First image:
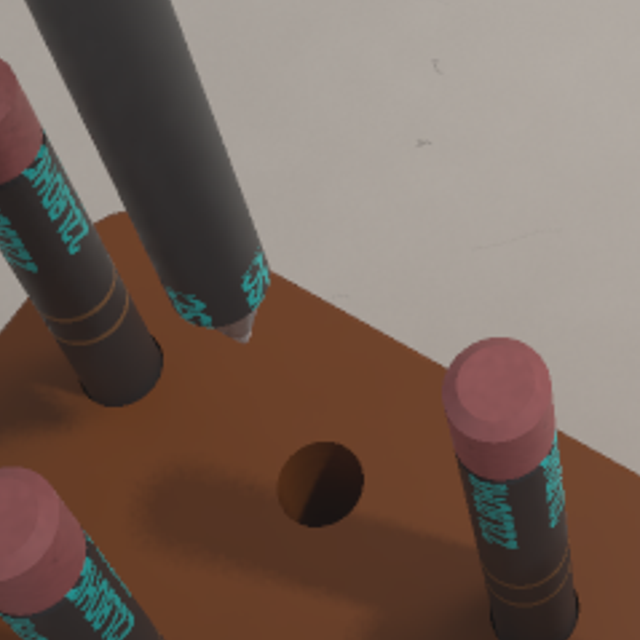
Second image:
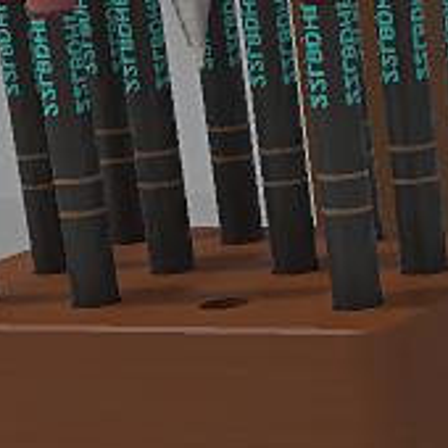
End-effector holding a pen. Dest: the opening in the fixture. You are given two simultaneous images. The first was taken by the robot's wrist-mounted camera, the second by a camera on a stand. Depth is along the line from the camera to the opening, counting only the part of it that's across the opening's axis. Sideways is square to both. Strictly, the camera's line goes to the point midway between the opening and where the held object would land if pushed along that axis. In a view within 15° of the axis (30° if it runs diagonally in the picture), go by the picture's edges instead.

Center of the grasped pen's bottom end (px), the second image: [199, 66]
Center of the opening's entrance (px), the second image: [224, 303]
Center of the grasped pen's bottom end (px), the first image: [244, 339]

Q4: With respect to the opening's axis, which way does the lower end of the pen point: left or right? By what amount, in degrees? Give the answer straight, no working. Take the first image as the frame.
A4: 0°
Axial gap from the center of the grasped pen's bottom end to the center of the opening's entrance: 34 mm
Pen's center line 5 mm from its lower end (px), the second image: [195, 30]
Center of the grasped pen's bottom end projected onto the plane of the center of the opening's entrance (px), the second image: [230, 302]

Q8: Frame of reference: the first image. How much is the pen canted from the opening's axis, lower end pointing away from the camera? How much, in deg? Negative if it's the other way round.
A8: 0
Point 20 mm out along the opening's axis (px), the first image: [286, 399]
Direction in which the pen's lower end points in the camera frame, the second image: [0.09, 0.93, 0.34]
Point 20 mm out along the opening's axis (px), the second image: [205, 166]

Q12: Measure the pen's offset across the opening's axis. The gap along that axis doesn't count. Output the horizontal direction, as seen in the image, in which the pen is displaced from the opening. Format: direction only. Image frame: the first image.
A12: left

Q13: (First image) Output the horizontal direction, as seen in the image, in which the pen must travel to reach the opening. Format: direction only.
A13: right
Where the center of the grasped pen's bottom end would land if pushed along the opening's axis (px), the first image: [308, 491]
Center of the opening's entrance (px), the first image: [320, 483]

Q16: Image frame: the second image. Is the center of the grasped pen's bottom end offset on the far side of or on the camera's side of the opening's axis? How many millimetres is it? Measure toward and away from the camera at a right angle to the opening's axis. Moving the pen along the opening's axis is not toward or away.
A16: Far side, 1 mm

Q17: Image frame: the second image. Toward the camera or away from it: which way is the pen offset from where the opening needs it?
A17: Away
